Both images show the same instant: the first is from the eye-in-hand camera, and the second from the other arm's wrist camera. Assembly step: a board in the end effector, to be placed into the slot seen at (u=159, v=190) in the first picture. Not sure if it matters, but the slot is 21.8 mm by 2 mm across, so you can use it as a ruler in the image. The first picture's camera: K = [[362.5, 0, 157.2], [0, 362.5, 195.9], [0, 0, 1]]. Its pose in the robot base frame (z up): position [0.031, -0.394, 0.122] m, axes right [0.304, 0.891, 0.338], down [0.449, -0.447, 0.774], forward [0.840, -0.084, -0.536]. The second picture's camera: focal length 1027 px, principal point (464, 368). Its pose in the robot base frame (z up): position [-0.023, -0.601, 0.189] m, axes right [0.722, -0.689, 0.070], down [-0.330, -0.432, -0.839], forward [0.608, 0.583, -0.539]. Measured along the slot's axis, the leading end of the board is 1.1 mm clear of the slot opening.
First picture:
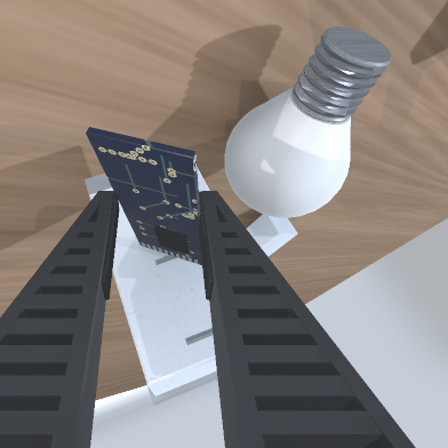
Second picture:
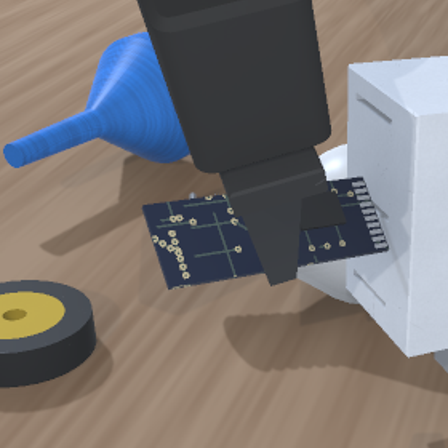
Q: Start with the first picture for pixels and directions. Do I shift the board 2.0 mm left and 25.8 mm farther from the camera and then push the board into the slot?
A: No. Tilt the board's back end 4 degrees right and 4 degrees farther from the camera, pivoting on its tip. Twist it 41 degrees counterclockwise, as seen from its back end. Then make that move, and slide it straight in.
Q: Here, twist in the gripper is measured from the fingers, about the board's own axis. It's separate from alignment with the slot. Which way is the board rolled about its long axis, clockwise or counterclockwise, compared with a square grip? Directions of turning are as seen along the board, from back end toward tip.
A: Clockwise
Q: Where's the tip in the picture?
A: (171, 253)
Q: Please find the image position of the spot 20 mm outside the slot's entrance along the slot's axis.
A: (156, 155)
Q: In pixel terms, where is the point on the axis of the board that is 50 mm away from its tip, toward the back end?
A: (146, 169)
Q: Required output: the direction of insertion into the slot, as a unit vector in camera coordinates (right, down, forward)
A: [0.06, 0.55, 0.83]
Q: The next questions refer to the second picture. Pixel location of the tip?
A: (375, 213)
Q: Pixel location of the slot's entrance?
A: (369, 288)
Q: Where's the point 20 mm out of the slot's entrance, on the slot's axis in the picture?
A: (302, 301)
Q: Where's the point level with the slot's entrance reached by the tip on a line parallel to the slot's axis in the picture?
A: (379, 213)
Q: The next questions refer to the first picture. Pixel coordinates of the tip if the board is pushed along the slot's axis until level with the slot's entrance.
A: (171, 254)
